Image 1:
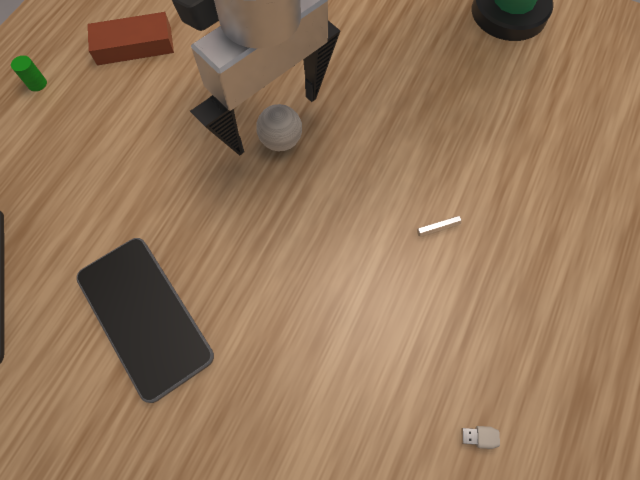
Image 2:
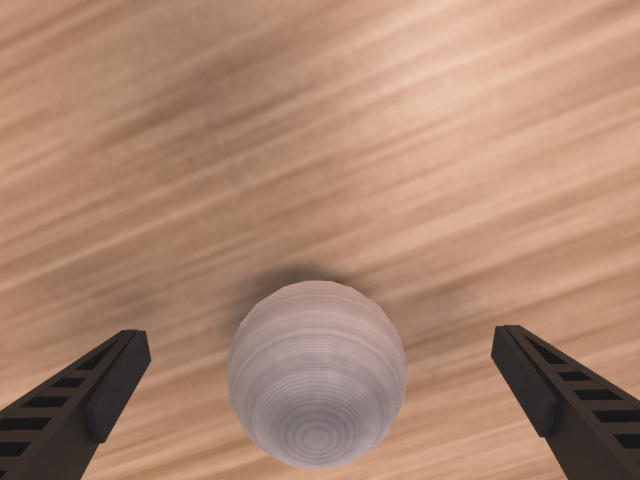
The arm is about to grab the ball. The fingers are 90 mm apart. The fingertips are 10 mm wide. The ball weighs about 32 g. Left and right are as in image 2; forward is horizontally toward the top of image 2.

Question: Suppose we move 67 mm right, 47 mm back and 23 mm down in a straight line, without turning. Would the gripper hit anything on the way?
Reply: Yes.
